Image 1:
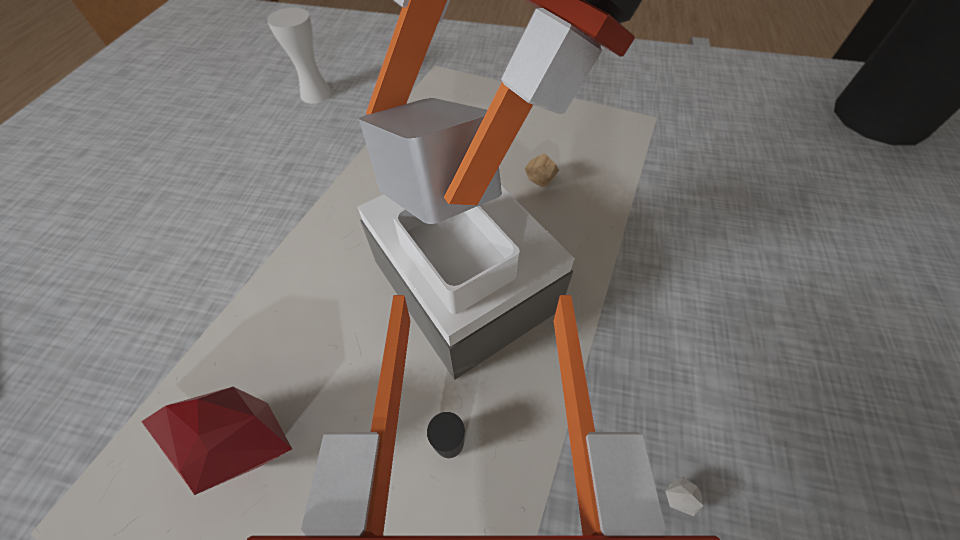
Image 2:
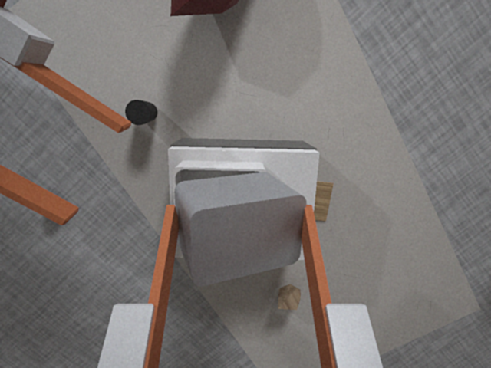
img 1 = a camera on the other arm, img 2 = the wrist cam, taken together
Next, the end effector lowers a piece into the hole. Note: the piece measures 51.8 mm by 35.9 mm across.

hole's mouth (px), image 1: [454, 232]
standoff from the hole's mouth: 26 mm
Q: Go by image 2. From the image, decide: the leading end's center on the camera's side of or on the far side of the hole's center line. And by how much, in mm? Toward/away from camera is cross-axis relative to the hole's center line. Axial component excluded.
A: 4 mm to the camera's side
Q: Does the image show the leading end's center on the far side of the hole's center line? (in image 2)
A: no
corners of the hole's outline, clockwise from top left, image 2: [174, 169], [264, 171], [262, 229], [176, 227]
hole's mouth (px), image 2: [219, 200]
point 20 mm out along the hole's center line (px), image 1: [451, 203]
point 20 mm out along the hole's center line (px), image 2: [217, 211]
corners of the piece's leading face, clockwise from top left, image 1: [376, 189], [443, 165], [506, 193], [429, 226]
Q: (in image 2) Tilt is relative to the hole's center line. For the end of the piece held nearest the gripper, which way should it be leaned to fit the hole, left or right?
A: left
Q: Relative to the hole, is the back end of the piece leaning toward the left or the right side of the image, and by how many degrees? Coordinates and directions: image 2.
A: Toward the right side, 23 degrees
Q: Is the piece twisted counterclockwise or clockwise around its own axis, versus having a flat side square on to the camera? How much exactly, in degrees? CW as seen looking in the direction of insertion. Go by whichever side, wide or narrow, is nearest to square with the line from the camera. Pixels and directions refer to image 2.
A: 35° clockwise
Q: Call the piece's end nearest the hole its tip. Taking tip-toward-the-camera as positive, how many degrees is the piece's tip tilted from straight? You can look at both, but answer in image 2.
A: 3 degrees
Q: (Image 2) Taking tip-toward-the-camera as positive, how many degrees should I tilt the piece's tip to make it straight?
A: -3 degrees
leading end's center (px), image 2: [225, 208]
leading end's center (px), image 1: [437, 191]
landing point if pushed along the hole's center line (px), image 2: [227, 194]
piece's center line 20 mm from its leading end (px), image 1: [428, 145]
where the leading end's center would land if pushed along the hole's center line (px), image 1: [442, 229]
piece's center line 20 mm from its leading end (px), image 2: [240, 227]
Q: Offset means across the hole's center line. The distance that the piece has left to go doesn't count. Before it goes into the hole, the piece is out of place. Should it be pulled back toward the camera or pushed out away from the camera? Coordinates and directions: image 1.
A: Pulled back
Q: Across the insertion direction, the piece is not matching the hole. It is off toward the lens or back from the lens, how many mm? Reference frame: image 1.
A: Back from the lens, 2 mm.
